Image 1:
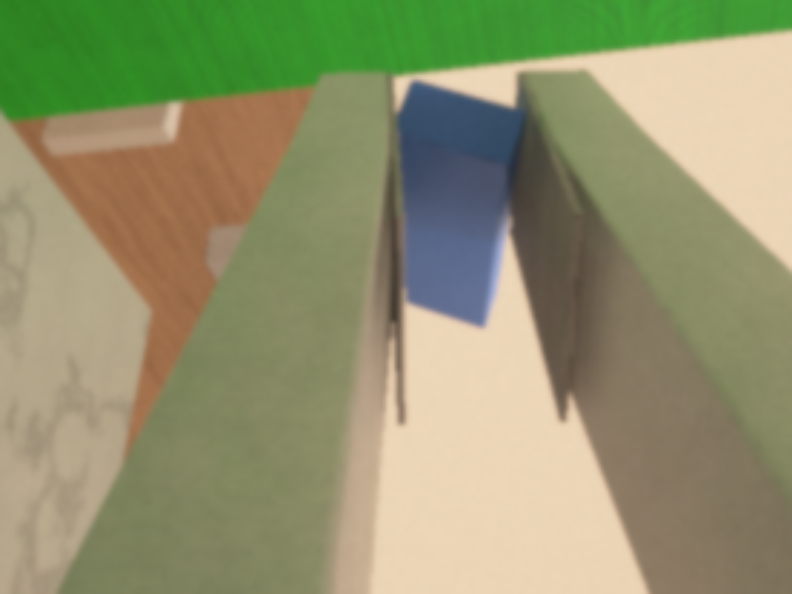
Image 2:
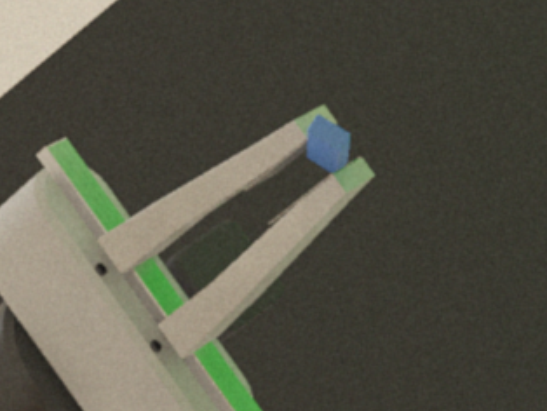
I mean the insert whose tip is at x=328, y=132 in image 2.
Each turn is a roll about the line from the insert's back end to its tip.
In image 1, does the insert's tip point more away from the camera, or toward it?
Away
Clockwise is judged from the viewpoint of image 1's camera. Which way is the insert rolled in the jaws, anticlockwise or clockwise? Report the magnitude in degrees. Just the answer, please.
Clockwise, 21 deg
